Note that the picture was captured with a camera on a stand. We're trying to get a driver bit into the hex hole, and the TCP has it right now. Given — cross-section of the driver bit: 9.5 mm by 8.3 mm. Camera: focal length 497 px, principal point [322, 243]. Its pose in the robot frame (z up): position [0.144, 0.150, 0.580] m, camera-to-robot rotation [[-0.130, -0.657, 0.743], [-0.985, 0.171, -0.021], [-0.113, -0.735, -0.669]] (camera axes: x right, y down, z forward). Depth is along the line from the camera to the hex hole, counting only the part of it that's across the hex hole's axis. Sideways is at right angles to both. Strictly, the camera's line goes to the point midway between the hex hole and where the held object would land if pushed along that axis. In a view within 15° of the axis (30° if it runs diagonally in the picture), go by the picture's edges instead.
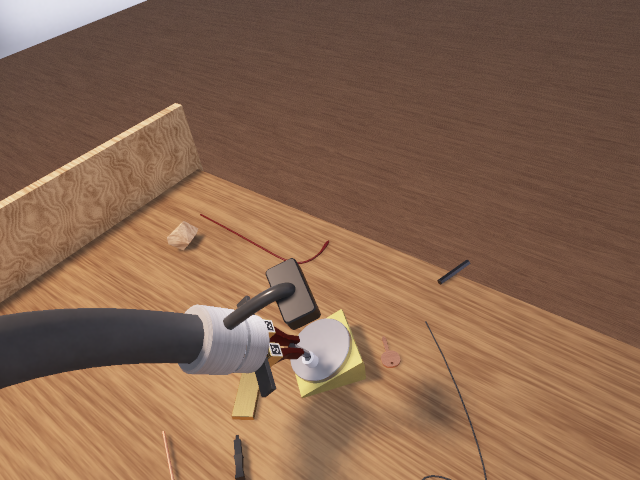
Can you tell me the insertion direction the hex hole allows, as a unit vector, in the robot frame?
[0.05, -0.39, -0.92]
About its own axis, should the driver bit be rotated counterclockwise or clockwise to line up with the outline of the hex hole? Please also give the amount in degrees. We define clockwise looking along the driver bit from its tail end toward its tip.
Can't tell exactly from this view: probably between 18.0° clockwise and 22.0° counterclockwise. A closer look or another angle would help.
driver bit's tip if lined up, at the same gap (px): [307, 357]
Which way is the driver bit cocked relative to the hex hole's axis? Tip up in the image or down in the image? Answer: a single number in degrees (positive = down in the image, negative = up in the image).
-4.3
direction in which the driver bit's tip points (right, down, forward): [0.26, 0.35, 0.90]
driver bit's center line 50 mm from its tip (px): [295, 348]
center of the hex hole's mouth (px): [307, 357]
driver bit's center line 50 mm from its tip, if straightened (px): [286, 336]
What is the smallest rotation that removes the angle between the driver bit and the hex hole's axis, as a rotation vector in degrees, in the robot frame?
[-9, 19, -9]
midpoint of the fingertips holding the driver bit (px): [298, 347]
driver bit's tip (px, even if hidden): [307, 354]
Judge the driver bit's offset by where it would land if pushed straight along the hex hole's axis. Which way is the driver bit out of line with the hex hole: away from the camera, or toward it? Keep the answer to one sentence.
It is out of line away from the camera.
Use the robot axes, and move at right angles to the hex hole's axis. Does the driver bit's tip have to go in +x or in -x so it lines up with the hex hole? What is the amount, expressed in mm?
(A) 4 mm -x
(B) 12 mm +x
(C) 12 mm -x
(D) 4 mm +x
A
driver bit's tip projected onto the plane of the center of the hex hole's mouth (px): [307, 355]
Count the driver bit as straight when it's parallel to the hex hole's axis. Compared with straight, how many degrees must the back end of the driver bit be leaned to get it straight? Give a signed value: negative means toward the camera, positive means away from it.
+22.6°
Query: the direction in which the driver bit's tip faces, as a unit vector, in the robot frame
[0.41, -0.21, -0.89]
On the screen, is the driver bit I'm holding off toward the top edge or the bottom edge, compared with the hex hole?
top
